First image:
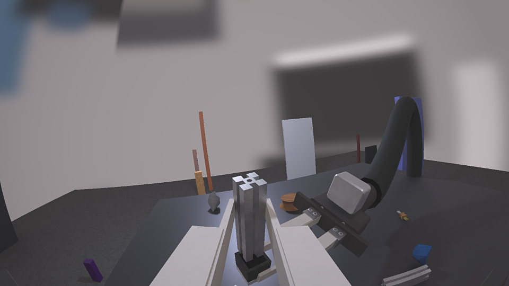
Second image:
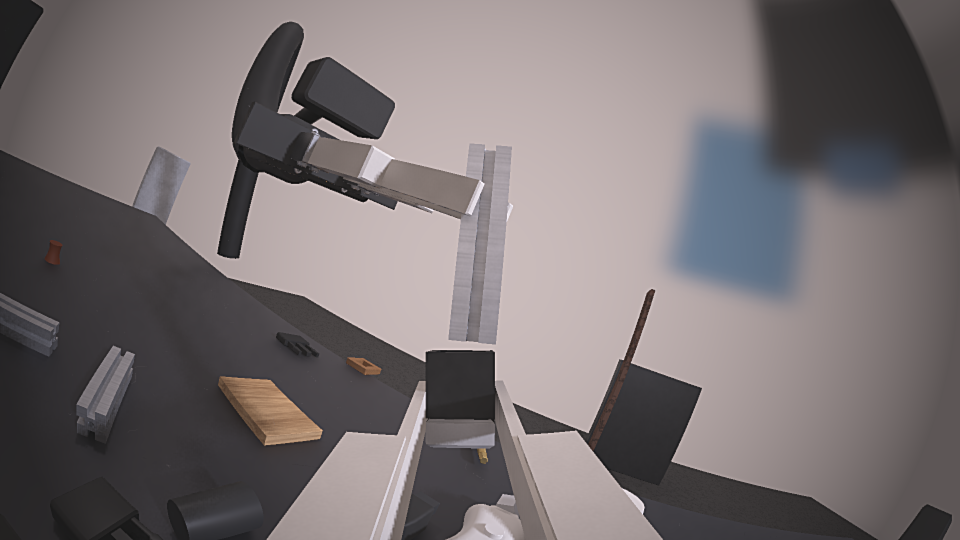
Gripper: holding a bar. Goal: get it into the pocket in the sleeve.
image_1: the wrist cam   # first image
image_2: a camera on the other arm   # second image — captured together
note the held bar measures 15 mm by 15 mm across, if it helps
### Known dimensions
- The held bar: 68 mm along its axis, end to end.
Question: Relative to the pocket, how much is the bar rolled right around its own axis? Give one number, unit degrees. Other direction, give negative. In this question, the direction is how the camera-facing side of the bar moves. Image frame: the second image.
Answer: -1
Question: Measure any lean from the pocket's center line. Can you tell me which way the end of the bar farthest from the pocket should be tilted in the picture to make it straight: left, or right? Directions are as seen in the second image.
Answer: Left
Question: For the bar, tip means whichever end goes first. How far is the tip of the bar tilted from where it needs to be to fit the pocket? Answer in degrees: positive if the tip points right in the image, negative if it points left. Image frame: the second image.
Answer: -5°
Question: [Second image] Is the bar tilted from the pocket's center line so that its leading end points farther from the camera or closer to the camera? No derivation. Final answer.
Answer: Farther
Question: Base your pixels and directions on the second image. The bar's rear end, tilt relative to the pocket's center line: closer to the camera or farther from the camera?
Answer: Closer
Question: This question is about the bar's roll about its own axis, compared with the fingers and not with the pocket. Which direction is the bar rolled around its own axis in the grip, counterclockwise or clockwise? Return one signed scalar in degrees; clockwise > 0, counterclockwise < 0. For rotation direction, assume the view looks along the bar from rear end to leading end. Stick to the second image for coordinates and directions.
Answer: -28
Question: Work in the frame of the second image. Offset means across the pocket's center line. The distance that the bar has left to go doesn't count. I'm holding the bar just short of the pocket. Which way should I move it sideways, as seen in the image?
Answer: Left.
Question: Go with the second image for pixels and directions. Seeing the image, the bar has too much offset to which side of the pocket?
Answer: The right
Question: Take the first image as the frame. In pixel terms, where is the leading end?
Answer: (250, 251)
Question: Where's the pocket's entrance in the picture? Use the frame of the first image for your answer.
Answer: (252, 257)
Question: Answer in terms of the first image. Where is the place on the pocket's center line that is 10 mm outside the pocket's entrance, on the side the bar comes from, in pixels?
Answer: (252, 251)
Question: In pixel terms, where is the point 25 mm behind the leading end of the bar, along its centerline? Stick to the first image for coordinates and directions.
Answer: (250, 231)
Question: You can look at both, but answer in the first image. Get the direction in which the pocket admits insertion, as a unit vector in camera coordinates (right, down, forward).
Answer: [0.00, 0.90, 0.43]
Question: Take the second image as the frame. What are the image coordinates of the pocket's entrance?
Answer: (461, 351)
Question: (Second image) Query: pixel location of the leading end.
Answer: (472, 341)
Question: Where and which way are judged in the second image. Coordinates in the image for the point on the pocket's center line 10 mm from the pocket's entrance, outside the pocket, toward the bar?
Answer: (461, 321)
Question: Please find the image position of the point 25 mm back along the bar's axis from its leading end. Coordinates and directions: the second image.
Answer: (480, 267)
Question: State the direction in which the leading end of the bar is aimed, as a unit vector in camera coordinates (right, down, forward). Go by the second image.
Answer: [-0.10, 0.98, -0.15]
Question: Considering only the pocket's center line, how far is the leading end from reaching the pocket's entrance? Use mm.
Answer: 3.4 mm
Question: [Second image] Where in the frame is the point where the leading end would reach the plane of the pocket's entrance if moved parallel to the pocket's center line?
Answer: (472, 351)
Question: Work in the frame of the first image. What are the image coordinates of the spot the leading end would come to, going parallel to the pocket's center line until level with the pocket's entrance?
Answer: (250, 254)
